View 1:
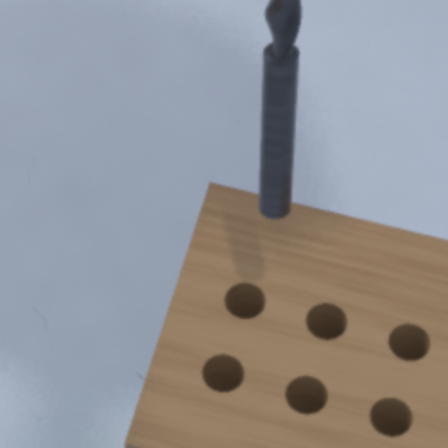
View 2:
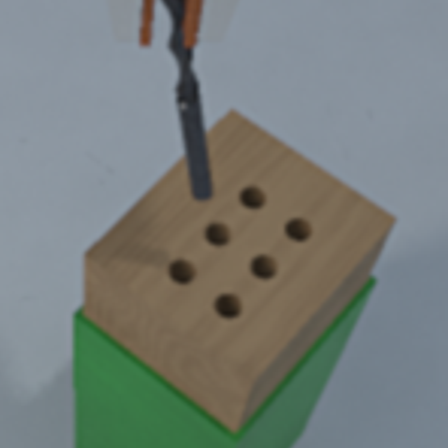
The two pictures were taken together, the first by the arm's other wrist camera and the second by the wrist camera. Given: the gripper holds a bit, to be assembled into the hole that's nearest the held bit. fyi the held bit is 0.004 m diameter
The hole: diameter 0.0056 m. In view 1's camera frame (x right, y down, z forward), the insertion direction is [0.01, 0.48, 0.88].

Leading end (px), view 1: (274, 209)
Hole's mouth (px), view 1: (245, 300)
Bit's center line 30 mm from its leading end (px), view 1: (282, 19)
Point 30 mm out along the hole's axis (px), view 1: (256, 180)
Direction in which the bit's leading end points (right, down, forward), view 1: [0.03, 0.63, 0.77]
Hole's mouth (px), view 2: (182, 271)
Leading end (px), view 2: (202, 193)
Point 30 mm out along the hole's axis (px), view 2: (196, 185)
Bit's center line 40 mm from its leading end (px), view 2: (178, 32)
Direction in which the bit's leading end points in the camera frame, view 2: [0.19, 0.52, 0.84]
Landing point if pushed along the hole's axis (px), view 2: (190, 262)
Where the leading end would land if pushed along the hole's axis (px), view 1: (263, 305)

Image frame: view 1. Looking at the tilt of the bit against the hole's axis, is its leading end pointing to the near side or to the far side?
Near side

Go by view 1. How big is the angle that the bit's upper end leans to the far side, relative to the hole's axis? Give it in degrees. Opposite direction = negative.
10.5

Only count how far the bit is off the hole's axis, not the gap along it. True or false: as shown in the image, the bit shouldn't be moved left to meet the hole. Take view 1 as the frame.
False

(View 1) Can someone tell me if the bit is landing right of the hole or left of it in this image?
It's landing right of it.

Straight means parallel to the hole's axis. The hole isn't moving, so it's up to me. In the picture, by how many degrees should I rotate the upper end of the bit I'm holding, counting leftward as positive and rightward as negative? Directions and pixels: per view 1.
-2.7°

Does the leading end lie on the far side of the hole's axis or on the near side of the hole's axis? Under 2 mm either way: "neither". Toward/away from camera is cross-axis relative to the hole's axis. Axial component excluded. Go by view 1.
neither

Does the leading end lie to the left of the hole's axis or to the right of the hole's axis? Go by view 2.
Right

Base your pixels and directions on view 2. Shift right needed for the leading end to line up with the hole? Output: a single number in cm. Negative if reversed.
-0.13

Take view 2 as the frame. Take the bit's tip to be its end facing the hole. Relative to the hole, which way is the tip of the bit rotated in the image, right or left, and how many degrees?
Right, 10.8 degrees

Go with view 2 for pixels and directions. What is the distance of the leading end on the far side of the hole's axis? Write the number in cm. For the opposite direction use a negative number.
0.22
